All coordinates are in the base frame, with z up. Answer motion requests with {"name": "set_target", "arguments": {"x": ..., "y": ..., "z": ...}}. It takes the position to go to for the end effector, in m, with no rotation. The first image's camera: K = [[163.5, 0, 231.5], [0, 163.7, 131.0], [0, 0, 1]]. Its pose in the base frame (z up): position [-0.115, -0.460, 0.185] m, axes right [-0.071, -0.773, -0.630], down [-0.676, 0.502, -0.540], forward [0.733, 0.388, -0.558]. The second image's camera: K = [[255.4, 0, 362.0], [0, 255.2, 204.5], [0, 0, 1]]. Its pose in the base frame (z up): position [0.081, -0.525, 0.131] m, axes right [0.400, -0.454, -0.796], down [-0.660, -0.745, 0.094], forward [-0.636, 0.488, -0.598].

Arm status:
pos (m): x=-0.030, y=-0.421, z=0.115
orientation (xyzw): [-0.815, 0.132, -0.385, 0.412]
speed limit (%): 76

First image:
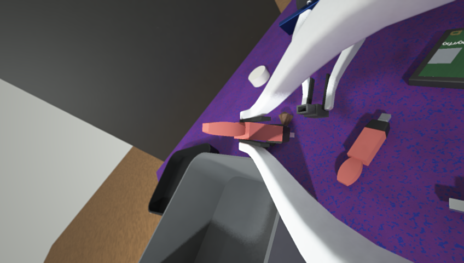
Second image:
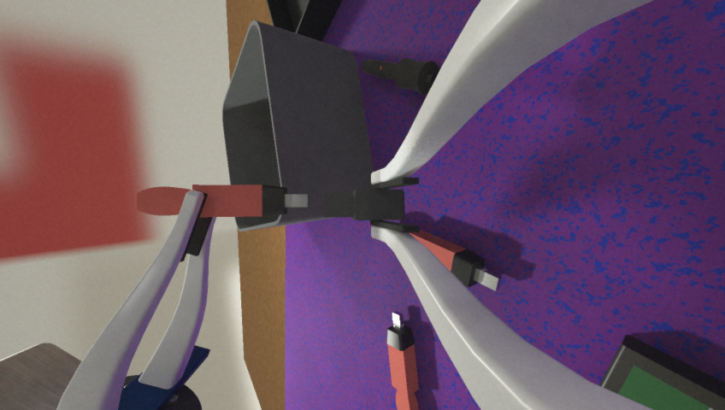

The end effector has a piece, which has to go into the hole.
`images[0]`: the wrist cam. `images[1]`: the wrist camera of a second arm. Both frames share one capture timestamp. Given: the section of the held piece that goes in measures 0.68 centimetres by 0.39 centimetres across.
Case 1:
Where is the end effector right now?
x=-0.030, y=-0.421, z=0.115

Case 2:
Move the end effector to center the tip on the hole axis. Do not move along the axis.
{"name": "set_target", "arguments": {"x": -0.016, "y": -0.435, "z": 0.127}}

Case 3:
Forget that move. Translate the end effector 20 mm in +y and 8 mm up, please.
{"name": "set_target", "arguments": {"x": -0.030, "y": -0.401, "z": 0.123}}
